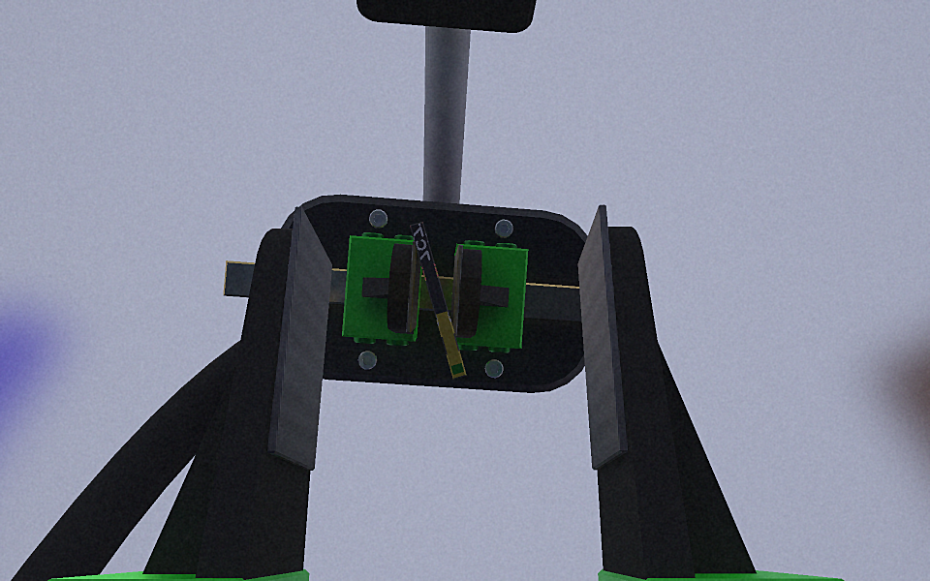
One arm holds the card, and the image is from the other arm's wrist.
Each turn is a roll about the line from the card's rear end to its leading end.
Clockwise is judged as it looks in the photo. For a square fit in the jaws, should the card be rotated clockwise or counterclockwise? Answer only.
clockwise
